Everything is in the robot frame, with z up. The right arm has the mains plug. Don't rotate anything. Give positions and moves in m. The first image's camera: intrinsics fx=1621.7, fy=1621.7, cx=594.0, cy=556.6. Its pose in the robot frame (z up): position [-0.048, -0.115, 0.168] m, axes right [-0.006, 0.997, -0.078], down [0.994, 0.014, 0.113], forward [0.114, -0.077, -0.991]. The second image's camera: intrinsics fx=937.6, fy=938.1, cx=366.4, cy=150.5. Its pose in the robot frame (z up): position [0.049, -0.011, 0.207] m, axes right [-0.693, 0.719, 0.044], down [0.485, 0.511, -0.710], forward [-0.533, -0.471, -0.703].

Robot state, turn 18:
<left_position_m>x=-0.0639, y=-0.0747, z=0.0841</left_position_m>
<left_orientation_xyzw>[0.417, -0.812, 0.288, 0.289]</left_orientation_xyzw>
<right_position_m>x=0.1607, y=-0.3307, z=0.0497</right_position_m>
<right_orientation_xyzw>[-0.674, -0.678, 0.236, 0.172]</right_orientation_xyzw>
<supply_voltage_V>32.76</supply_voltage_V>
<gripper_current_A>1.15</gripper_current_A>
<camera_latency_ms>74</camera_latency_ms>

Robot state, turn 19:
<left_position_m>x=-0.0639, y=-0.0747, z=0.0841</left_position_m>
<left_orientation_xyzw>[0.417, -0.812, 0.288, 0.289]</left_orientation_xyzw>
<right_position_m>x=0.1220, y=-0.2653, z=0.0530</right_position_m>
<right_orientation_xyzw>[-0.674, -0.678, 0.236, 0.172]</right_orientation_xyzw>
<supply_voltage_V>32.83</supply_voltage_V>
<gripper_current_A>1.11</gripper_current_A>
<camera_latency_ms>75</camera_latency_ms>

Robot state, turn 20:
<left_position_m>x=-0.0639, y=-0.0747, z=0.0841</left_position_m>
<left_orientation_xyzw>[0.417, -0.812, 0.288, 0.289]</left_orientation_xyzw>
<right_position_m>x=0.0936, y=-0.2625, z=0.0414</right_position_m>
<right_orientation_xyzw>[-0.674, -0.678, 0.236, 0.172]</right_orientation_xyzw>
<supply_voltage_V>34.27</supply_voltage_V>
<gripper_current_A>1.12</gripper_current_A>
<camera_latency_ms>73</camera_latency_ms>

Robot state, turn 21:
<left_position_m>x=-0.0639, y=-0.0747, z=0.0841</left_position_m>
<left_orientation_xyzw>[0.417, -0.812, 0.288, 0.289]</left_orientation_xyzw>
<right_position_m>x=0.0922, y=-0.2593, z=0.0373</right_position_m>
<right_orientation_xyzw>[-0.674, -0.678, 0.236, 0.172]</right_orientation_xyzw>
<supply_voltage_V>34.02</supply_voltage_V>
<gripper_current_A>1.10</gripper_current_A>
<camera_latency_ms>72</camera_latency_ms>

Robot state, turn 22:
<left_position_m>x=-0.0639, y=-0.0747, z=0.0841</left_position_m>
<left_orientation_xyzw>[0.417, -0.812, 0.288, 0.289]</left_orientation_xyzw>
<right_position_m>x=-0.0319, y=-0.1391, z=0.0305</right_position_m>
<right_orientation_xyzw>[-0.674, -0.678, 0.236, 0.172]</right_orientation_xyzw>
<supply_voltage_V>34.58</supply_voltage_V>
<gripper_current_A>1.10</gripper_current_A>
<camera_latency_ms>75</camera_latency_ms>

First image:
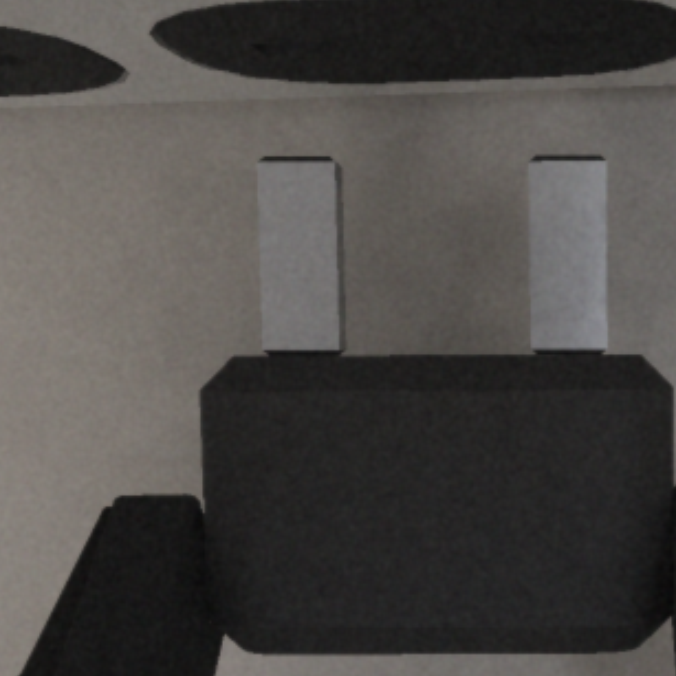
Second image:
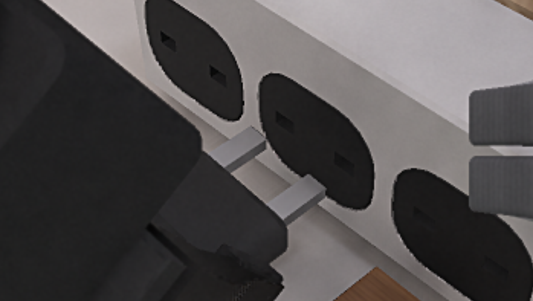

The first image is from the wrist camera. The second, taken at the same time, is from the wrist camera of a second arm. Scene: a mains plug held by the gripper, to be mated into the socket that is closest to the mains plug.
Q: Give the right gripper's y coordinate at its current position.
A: -0.1391
